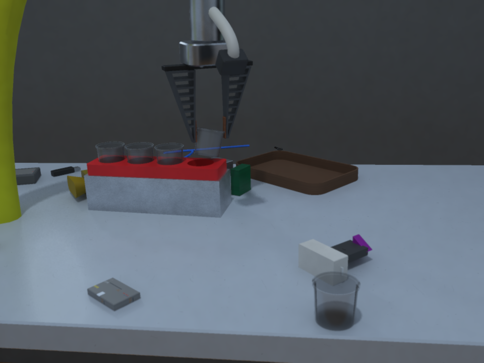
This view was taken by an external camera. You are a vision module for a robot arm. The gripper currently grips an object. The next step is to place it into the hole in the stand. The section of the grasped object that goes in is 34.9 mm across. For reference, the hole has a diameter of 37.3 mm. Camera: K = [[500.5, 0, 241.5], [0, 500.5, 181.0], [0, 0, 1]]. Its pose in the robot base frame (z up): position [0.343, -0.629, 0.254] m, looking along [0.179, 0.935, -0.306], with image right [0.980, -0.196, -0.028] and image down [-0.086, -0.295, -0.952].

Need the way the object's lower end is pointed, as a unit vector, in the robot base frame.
[-0.22, -0.15, -0.96]

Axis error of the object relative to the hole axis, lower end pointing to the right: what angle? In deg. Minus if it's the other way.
-11

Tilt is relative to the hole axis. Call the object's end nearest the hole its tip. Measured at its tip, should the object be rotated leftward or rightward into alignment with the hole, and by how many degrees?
Rightward, 11°

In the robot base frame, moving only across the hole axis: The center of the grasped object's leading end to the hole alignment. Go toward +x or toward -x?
-x

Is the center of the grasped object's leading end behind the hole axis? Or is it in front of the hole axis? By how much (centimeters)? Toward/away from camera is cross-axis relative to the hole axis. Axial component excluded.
Unclear from this view: probably between 0.40 cm behind and 2.60 cm behind. I'd look again from closer, or from another side.

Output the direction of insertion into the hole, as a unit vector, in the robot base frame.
[0.00, 0.00, -1.00]

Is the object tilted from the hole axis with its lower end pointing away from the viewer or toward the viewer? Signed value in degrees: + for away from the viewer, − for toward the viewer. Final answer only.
-10
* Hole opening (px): (200, 162)
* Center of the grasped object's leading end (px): (206, 155)
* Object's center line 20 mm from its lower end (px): (208, 141)
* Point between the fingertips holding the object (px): (210, 139)
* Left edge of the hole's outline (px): (187, 163)
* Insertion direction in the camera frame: [0.03, 0.95, 0.31]
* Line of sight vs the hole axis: 75 deg
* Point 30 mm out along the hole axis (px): (199, 141)
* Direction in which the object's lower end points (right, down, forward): [-0.16, 0.98, 0.12]
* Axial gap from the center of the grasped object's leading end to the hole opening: 0.80 cm
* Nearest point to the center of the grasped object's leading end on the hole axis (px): (200, 157)
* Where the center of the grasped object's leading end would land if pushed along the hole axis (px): (207, 160)
